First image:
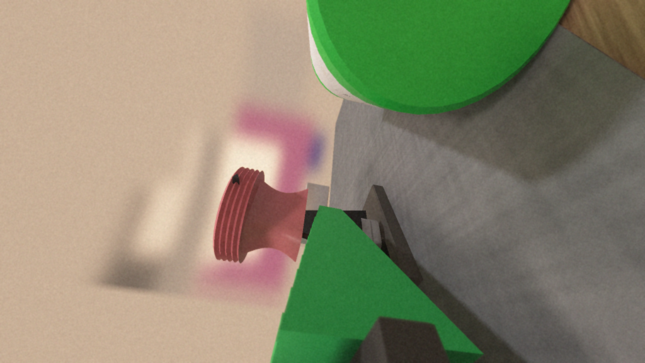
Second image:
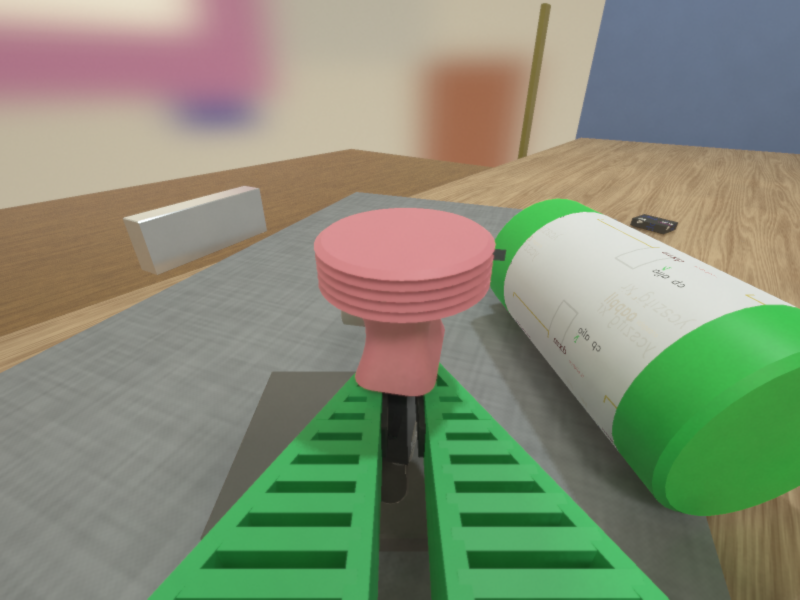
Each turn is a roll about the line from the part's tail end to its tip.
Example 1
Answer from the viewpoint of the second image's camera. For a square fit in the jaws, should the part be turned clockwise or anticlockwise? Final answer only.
anticlockwise
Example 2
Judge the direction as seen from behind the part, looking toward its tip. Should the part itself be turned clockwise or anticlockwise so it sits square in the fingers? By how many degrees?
12° anticlockwise
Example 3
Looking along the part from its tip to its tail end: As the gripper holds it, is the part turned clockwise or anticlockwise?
anticlockwise
